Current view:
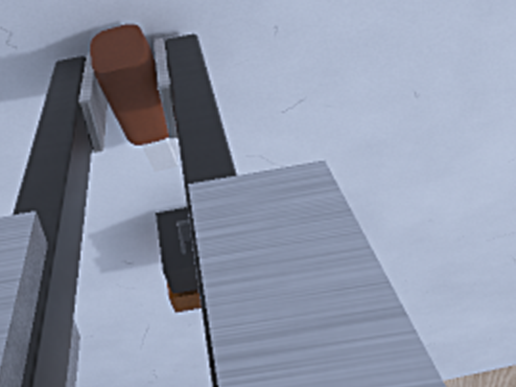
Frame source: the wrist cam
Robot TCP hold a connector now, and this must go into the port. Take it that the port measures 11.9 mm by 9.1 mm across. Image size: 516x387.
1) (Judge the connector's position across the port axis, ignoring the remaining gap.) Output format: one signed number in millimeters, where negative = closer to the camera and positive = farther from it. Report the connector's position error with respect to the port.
3
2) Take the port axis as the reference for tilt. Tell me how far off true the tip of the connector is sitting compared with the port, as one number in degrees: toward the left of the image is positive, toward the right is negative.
-4°
